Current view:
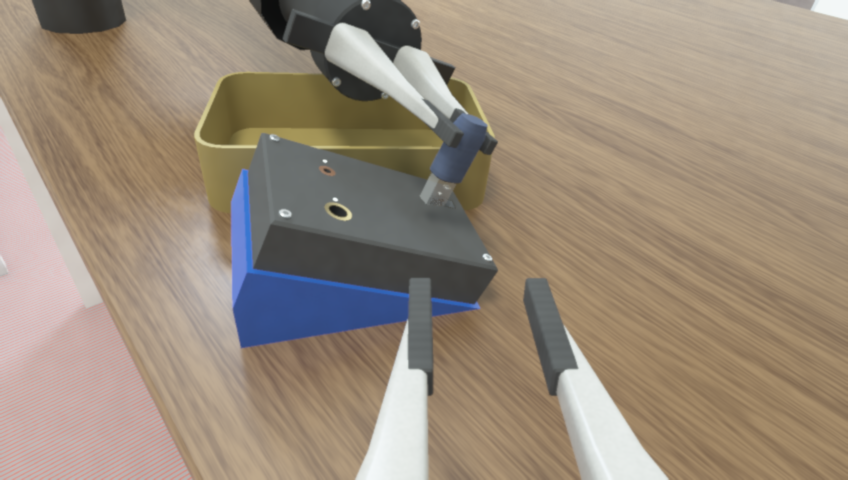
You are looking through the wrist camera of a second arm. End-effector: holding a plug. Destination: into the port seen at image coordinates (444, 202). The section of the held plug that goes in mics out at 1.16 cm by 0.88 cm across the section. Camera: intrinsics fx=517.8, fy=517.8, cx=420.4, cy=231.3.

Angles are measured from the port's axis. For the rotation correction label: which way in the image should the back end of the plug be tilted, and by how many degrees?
Right, 1.6°
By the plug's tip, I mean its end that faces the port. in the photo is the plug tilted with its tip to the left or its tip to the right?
right
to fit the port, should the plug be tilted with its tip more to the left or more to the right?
left
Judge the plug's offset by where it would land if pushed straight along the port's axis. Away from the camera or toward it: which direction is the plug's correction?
Away from the camera.
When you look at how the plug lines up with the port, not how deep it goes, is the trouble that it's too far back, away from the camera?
No
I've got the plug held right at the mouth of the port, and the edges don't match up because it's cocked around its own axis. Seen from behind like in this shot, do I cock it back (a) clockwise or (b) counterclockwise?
a
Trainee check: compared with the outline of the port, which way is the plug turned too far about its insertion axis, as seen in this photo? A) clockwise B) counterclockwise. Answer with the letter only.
B
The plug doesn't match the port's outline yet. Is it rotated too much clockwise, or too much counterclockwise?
It's rotated too much counterclockwise.
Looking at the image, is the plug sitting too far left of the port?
Yes
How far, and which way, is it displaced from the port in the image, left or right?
6.0 mm left
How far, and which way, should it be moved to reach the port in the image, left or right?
6.0 mm right
